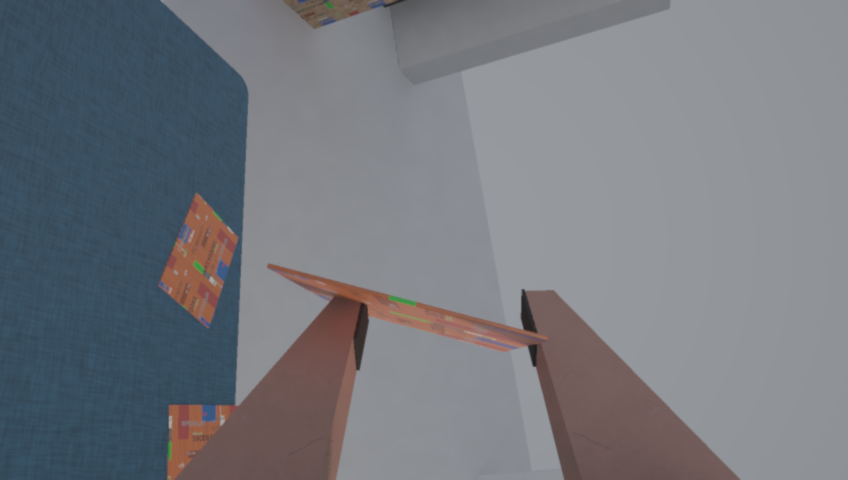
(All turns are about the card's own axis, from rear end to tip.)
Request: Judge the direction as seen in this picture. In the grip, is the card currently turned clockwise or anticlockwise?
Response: clockwise
